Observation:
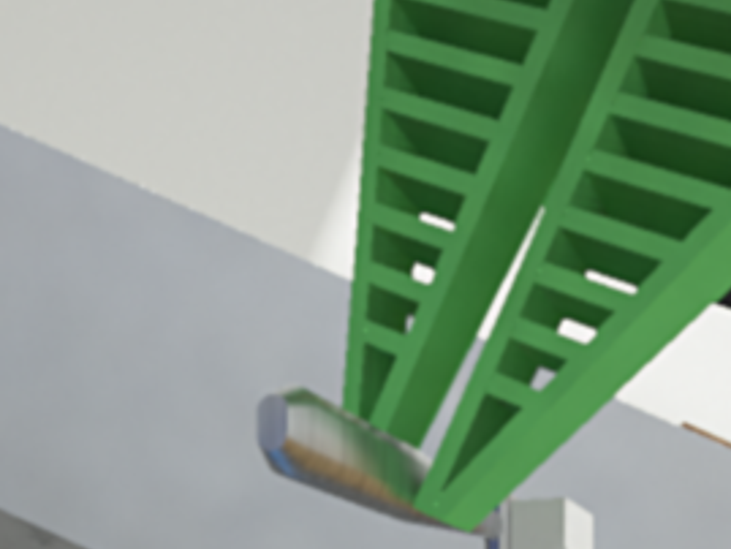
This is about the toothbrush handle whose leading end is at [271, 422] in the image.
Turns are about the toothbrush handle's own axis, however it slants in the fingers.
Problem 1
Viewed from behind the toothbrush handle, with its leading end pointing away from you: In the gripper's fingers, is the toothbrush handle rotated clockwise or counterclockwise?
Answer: clockwise
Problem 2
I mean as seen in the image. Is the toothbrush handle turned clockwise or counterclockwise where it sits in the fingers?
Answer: counterclockwise
